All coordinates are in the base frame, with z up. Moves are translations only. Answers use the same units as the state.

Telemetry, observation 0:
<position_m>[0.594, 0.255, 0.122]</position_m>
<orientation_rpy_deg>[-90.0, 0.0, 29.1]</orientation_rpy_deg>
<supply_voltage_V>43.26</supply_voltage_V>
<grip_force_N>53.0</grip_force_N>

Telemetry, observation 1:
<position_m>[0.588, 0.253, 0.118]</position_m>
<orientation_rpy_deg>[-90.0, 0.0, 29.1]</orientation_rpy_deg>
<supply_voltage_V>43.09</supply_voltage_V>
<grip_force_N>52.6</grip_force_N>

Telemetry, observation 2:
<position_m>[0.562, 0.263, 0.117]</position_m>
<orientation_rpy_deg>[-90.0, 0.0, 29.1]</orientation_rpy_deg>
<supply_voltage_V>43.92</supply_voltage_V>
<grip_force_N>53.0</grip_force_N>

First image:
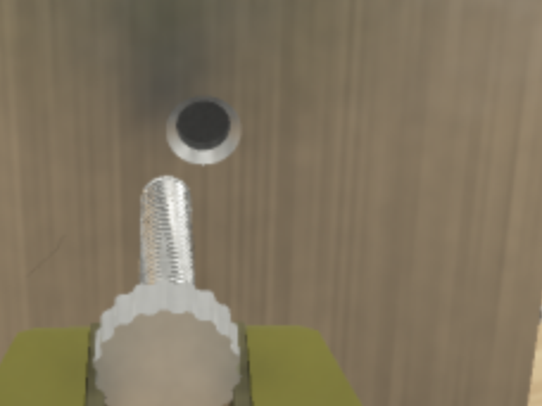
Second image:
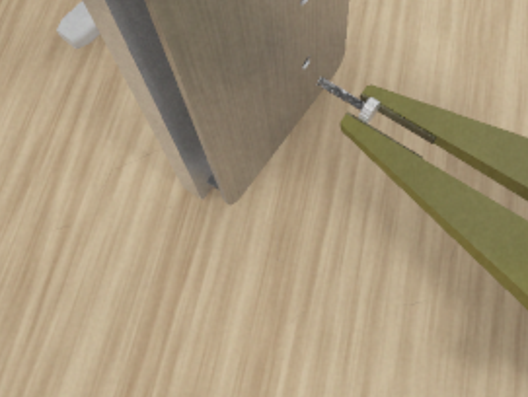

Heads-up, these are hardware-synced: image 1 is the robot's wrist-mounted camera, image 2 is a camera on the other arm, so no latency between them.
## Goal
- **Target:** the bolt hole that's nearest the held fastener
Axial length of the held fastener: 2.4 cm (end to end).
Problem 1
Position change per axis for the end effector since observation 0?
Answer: [-0.032, 0.008, -0.005]
